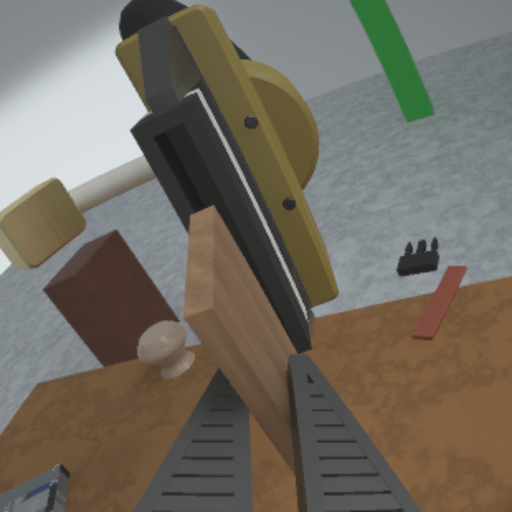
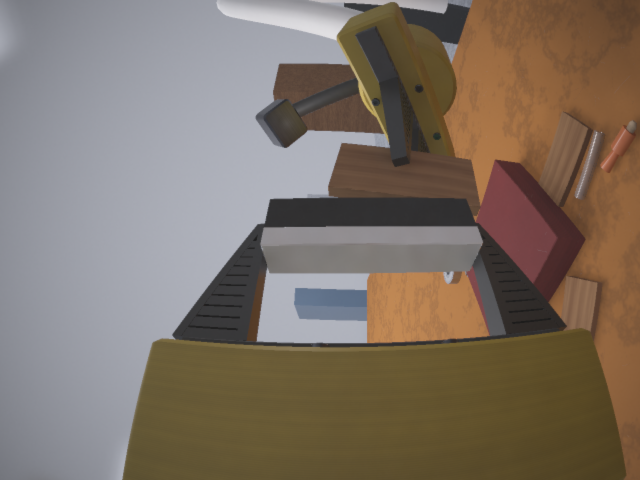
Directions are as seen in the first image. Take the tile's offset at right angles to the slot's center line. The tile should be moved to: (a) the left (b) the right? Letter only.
a
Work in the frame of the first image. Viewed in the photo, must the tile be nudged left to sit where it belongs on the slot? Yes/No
Yes
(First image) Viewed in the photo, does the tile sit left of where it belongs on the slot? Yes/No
No
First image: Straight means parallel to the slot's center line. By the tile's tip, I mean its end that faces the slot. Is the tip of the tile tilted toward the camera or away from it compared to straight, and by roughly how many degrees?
Toward the camera, 10°
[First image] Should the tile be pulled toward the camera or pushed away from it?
pulled
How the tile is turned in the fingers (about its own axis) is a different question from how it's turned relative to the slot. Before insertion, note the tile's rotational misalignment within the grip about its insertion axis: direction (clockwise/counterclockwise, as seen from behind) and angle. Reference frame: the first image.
Counterclockwise, 27°
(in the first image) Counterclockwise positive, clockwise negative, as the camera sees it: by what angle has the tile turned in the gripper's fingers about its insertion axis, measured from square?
27°
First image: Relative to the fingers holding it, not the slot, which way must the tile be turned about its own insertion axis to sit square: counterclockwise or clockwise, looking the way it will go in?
Clockwise
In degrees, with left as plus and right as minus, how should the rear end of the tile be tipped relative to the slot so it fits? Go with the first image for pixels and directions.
+3°
